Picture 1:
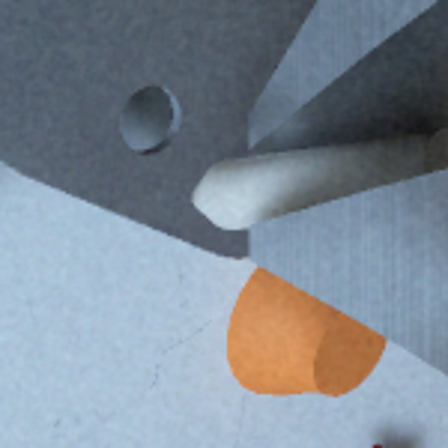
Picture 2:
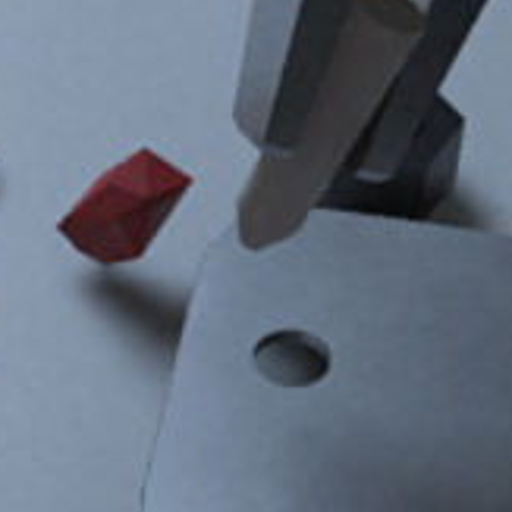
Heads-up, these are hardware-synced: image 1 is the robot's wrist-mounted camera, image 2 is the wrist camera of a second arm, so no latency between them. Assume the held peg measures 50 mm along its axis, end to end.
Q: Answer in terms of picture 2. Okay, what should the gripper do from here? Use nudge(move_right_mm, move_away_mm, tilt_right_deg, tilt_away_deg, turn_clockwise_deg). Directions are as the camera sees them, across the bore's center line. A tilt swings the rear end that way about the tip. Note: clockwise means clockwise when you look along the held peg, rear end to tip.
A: nudge(8.2, -2.1, -22, -4, 0)
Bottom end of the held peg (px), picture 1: (202, 197)
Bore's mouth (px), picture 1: (151, 120)
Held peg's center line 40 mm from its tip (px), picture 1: (387, 179)
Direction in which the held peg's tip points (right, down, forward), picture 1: [-0.72, 0.00, 0.69]
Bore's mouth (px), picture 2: (292, 358)
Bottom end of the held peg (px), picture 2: (250, 241)
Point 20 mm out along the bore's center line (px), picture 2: (299, 275)
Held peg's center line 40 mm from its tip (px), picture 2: (361, 59)
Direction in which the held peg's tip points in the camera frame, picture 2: [-0.41, 0.68, 0.61]
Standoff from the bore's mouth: 24.9 mm
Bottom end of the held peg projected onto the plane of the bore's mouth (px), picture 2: (244, 345)
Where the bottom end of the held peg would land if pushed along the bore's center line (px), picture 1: (127, 157)
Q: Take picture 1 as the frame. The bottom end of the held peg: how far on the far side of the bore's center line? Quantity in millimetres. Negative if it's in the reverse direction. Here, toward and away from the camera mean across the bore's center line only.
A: -1.4
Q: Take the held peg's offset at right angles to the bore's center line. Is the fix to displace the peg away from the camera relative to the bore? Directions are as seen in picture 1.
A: Yes
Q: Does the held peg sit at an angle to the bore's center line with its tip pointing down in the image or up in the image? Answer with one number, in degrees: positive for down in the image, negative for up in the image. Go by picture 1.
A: +21.3
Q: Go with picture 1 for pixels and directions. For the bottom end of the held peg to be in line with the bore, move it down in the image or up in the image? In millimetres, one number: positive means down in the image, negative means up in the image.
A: -8.4
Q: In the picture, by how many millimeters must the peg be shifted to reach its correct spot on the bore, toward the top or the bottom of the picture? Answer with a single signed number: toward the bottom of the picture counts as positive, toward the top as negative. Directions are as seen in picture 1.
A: -8.4 mm
